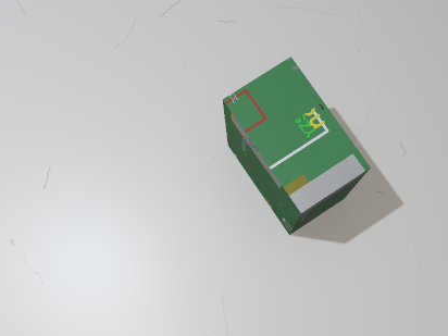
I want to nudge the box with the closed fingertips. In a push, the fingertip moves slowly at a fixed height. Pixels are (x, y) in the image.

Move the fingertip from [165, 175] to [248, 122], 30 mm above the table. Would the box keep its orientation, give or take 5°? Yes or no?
No
